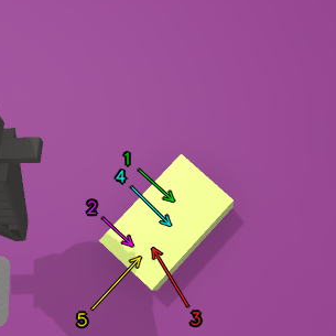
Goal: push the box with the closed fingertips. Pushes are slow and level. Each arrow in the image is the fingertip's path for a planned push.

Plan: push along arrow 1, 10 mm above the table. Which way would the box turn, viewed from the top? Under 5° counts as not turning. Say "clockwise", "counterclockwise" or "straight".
clockwise
